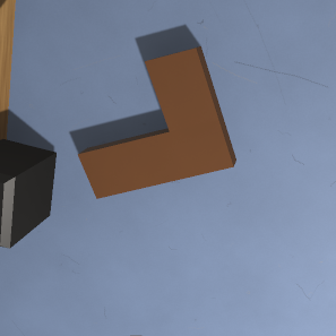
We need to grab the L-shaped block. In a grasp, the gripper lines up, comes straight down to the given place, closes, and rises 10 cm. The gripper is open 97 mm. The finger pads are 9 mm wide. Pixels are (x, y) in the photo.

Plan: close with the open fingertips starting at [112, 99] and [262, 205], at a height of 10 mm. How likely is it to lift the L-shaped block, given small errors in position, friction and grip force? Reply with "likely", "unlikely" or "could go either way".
could go either way
